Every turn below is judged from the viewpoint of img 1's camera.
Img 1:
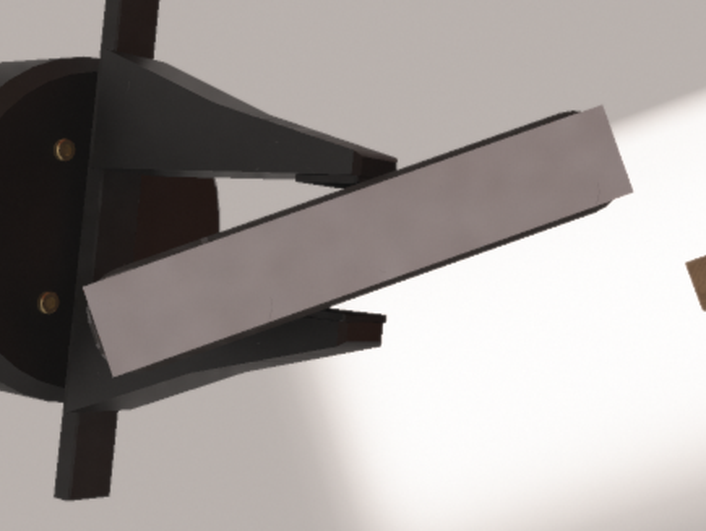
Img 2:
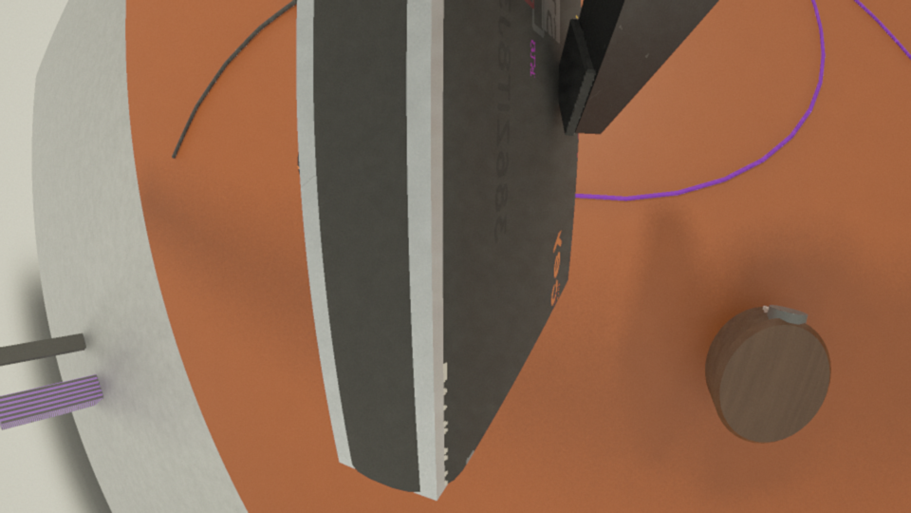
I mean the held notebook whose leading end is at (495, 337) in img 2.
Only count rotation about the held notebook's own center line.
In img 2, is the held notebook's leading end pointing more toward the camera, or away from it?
away
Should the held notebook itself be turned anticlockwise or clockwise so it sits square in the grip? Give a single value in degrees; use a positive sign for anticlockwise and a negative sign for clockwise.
-24
